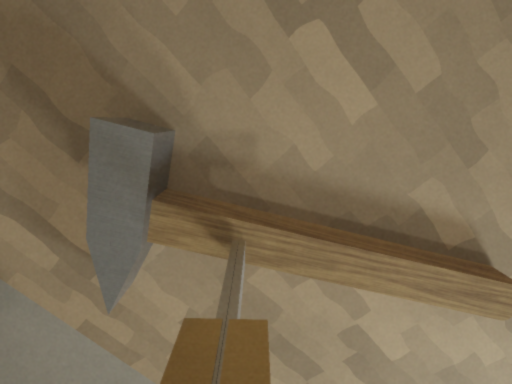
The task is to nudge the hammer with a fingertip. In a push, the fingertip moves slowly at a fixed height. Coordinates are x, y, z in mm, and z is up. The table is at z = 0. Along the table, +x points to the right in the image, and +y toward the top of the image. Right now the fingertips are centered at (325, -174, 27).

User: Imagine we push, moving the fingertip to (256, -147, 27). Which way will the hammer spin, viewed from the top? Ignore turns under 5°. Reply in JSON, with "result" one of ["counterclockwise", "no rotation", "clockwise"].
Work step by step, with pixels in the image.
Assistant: The push goes from (238, 250) to (118, 208).
In the image, it goes mostly left.
The center of mass is at (157, 210). Projected to the push's height, it's at (148, 218).
The push's line passes through the center of mass.
Pushing left, through the center of mass, slides it with almost no turn.
Answer: {"result": "no rotation"}

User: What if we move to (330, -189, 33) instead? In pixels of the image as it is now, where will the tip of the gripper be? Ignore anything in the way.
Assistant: (247, 275)

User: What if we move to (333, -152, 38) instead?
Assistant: (250, 225)

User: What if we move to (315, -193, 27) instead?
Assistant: (224, 276)

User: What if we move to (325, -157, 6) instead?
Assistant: (240, 211)

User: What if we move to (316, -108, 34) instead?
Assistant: (216, 140)

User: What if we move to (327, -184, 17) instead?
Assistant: (244, 254)

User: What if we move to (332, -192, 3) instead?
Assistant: (251, 253)
